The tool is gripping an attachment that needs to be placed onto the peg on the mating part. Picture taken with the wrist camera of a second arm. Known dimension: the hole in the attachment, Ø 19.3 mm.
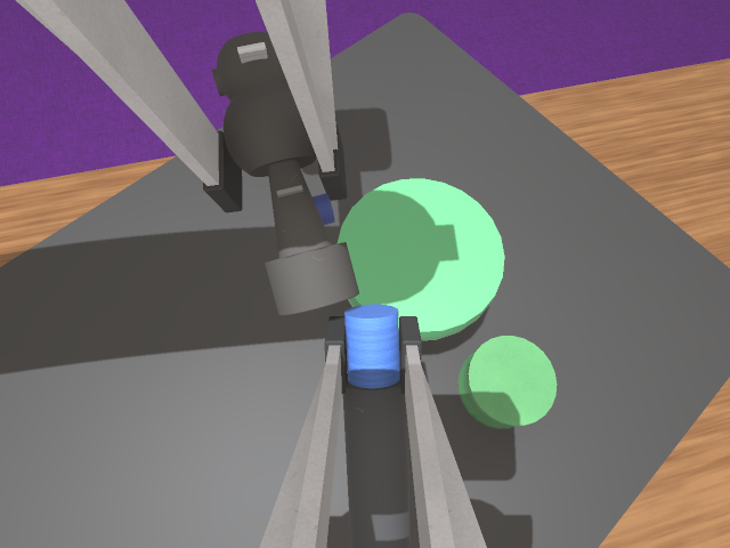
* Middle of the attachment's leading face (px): [319, 304]
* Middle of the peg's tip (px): [371, 311]
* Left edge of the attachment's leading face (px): [279, 314]
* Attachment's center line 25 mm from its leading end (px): [299, 229]
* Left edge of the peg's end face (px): [344, 312]
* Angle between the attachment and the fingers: 71°
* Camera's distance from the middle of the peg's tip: 15.8 cm
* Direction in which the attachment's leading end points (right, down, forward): [0.25, 0.97, 0.06]
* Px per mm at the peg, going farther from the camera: 0.8
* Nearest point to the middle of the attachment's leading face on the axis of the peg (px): [371, 301]
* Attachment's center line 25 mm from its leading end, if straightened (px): [315, 227]
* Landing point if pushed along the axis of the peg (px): [320, 314]

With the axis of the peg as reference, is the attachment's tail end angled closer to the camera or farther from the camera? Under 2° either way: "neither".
Farther

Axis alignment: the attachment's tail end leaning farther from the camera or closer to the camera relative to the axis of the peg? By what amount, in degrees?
8° farther

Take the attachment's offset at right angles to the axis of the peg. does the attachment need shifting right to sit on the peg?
yes

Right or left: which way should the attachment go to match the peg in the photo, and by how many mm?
Right, 16.9 mm

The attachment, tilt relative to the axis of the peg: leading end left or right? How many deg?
12° right

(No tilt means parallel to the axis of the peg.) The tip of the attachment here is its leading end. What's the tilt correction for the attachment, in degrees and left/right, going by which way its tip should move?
12° left
